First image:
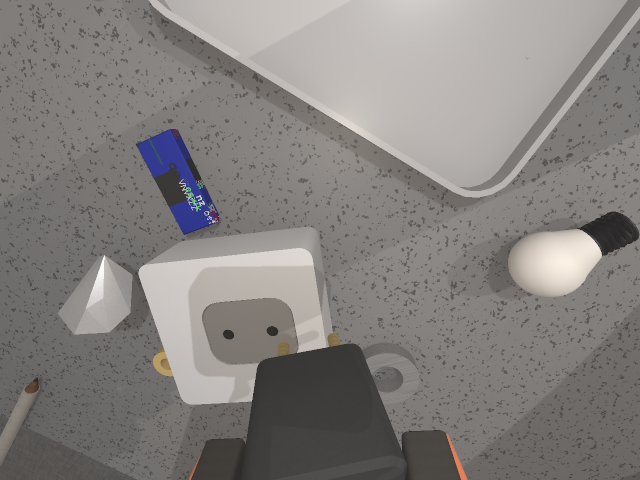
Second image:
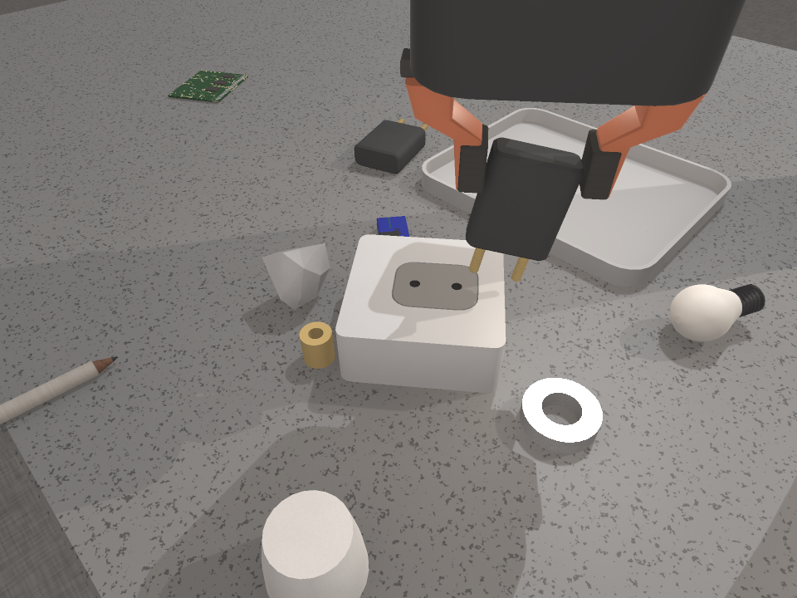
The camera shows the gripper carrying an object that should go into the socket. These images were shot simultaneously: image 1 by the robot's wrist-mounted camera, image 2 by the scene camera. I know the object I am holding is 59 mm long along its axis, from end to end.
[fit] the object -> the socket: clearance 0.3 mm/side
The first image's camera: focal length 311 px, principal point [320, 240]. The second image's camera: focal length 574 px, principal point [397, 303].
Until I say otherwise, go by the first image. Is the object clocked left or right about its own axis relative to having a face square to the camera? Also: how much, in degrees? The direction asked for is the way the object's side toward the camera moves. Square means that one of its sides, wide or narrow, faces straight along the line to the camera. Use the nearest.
left, 3°
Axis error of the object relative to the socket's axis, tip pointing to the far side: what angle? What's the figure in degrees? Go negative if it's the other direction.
7
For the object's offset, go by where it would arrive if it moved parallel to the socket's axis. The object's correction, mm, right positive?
-23.1 mm
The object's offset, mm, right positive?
23.1 mm
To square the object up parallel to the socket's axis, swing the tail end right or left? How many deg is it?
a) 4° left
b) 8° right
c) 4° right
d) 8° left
d
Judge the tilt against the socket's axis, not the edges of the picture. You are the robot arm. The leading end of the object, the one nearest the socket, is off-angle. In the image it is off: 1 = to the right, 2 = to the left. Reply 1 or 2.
2
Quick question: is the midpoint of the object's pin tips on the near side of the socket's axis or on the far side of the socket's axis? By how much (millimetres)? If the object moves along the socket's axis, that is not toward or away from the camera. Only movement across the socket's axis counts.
near side, 10.8 mm
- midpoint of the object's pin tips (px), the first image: [308, 341]
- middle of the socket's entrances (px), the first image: [250, 332]
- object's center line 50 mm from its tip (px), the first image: [322, 464]
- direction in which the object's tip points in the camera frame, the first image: [-0.10, -0.24, 0.97]
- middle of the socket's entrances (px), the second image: [435, 285]
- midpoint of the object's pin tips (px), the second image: [494, 274]
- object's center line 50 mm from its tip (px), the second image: [531, 174]
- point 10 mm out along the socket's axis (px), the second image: [436, 268]
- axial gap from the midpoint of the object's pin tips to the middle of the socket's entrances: 8.5 mm
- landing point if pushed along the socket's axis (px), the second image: [492, 289]
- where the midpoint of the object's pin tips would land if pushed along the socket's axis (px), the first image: [310, 328]
